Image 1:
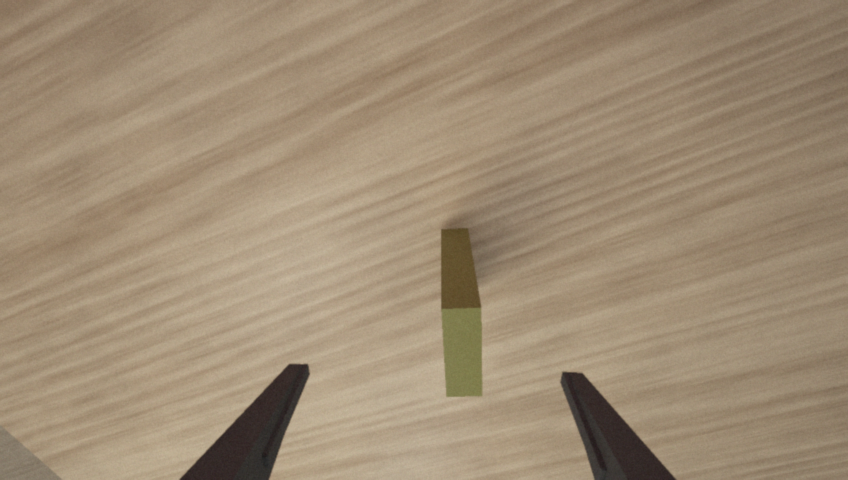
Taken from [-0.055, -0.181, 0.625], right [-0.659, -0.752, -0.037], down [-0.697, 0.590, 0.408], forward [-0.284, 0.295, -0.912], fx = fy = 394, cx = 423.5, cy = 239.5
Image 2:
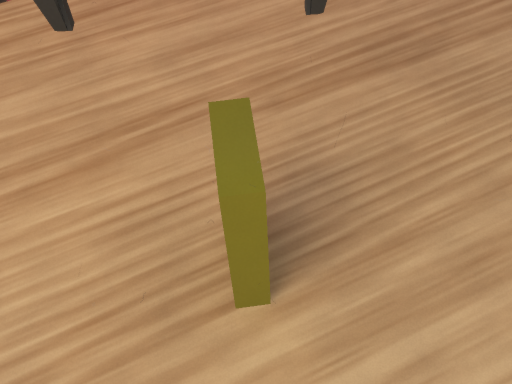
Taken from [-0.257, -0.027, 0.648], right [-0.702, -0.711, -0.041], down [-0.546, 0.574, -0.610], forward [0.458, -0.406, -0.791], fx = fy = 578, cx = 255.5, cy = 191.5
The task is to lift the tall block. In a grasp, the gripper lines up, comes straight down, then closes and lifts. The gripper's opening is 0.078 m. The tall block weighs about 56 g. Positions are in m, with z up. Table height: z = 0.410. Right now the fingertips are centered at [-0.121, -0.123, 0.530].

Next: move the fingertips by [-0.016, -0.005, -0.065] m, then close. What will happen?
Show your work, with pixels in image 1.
Open fingertips: [383, 286] and [550, 290]
Their height above the table: 0.055 m
Way in: clear.
The fingers overlap it by 0.028 m from their tips.
Width at the pads: 0.016 m
Once gripped, the pads press on it head-on.
Weight: about 56 g
Center of mass: [458, 300], 0.016 m horizontally from the middle of where it's gripped
The pads can hold that.
Answer: It's held firmly, and lifts cleanly.
